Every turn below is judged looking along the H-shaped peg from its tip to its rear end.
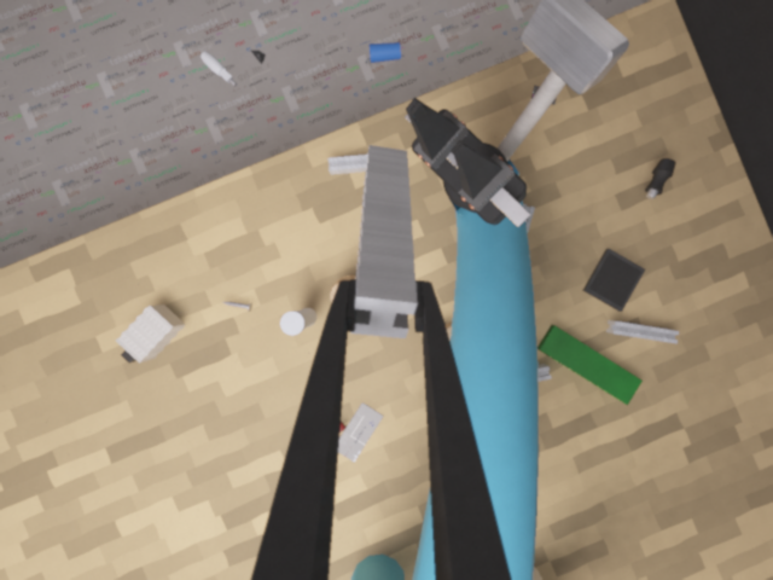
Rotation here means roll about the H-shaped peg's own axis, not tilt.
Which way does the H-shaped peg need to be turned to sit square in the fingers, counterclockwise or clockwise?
Clockwise
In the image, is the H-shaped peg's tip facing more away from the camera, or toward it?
Away
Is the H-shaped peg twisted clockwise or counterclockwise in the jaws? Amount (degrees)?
Counterclockwise, 8°
